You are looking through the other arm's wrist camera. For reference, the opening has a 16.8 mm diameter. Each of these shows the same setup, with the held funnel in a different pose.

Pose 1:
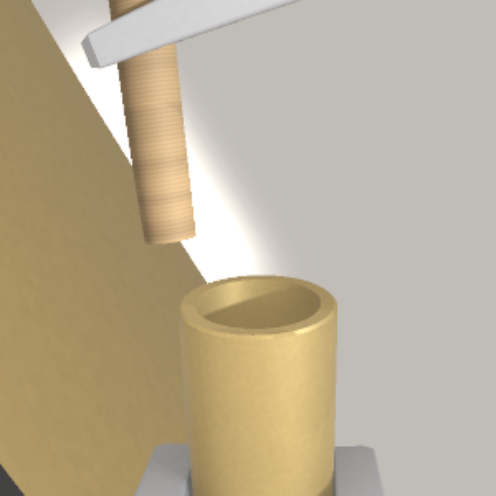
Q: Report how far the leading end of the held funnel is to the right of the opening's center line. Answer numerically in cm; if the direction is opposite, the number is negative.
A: -1.11
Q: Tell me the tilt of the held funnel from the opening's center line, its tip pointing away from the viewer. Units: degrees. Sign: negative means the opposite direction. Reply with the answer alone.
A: -8
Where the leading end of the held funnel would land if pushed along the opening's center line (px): x=174, y=302

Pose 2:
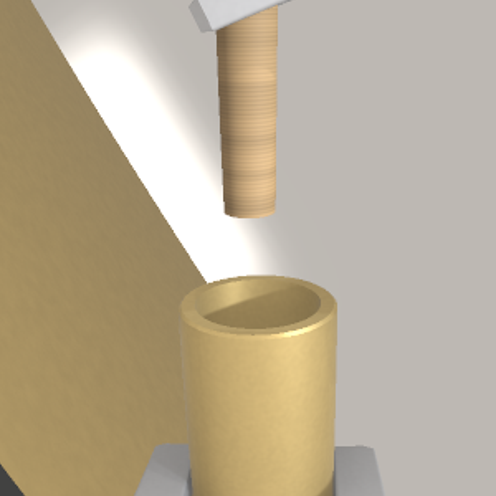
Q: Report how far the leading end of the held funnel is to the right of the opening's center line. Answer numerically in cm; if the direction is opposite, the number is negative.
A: -0.08
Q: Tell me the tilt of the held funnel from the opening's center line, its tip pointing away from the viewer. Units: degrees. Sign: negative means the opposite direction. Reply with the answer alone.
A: 0
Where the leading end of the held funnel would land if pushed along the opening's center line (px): x=251, y=292

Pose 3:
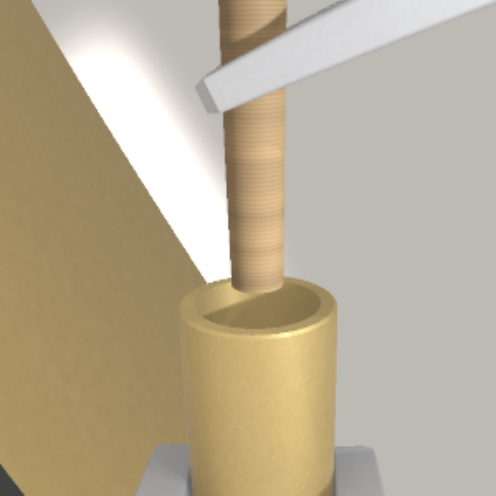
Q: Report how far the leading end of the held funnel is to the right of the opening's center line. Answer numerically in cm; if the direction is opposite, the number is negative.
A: 0.00
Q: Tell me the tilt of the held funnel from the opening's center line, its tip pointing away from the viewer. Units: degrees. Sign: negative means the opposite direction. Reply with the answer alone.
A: 0
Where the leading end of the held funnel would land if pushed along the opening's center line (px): x=257, y=302

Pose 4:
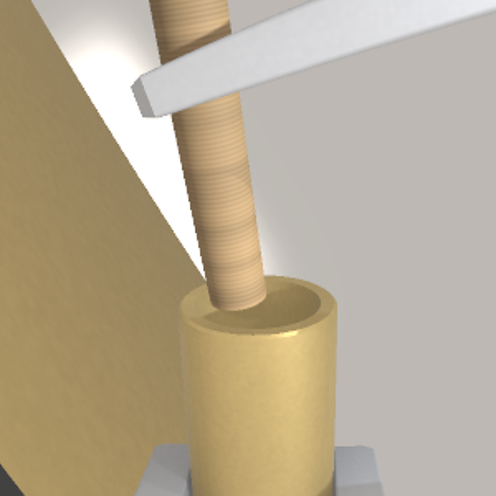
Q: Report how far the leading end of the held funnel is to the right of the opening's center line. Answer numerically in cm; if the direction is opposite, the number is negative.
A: -0.24
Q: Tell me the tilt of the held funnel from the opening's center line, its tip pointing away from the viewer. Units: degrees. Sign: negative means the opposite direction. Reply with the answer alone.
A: 5
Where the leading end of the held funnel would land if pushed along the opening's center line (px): x=239, y=330

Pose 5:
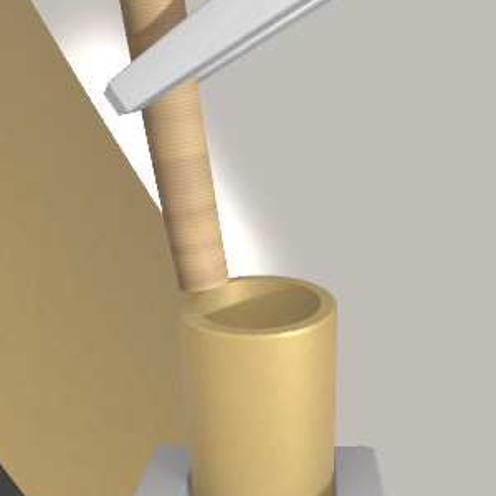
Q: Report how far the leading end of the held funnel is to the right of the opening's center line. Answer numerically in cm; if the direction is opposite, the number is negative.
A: -0.70
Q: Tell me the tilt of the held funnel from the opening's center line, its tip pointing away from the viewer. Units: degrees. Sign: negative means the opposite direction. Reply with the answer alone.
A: -7
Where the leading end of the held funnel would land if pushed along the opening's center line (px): x=205, y=300

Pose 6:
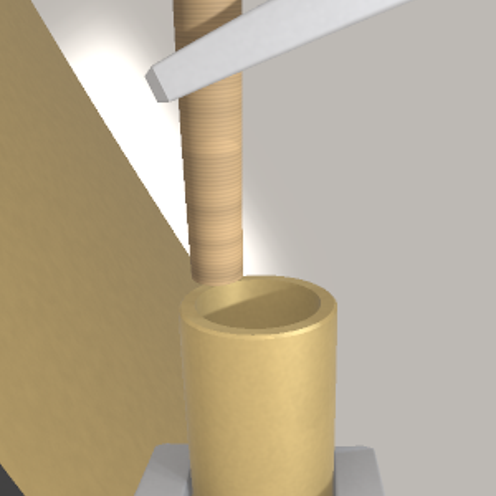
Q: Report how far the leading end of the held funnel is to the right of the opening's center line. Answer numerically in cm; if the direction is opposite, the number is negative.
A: -0.52
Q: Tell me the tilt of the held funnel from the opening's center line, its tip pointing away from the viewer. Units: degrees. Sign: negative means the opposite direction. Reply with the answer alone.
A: 4
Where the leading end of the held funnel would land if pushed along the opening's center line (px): x=218, y=301

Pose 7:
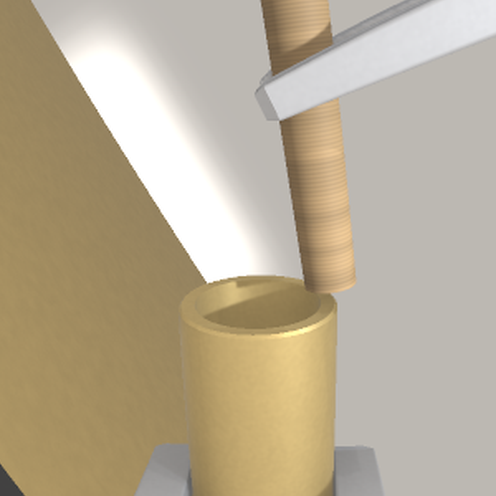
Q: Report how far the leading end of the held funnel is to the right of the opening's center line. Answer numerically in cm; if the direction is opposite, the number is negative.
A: 0.96
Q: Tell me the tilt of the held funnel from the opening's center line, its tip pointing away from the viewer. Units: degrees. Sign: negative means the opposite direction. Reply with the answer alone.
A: -2
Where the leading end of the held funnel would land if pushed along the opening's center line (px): x=330, y=301

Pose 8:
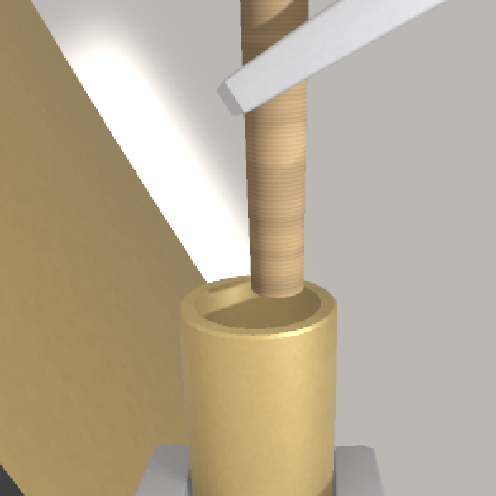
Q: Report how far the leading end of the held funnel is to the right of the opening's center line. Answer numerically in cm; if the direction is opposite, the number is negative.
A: 0.26
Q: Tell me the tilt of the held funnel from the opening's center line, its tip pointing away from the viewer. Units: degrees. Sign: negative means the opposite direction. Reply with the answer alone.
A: 0
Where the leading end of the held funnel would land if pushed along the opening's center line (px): x=277, y=301
